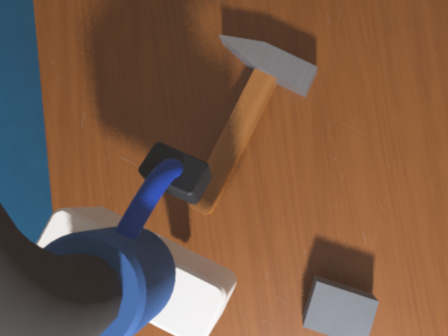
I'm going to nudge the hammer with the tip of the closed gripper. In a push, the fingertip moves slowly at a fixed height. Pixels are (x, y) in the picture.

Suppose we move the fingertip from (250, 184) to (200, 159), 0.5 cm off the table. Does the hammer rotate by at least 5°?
Yes.
